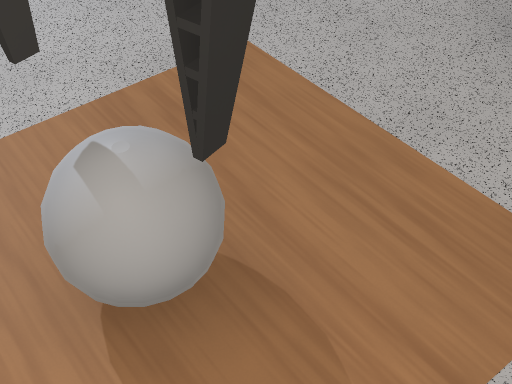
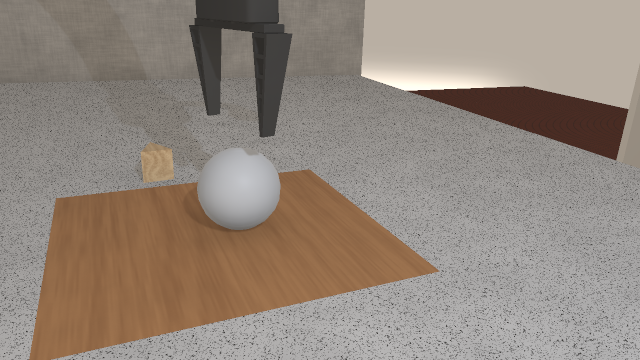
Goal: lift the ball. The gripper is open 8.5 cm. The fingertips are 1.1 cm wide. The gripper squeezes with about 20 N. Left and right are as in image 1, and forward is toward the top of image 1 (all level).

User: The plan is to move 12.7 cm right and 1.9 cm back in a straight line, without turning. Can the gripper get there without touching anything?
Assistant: Yes.
